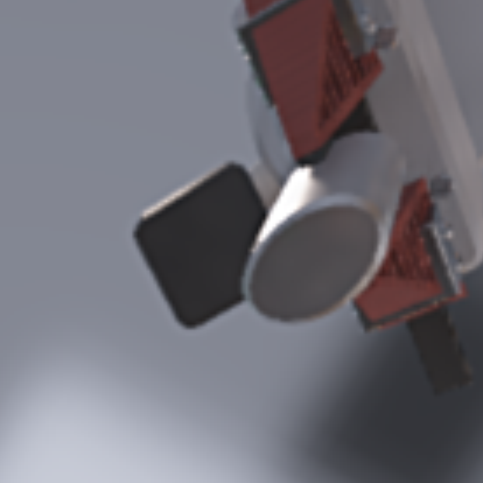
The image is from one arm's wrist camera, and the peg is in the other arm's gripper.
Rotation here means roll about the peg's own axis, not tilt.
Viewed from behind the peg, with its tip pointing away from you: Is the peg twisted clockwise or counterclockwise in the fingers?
Clockwise
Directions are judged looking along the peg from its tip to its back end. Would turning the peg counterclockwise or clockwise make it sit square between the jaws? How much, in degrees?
Clockwise, 16 degrees
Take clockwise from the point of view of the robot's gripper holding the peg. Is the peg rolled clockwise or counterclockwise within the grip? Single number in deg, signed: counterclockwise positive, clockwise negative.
-16
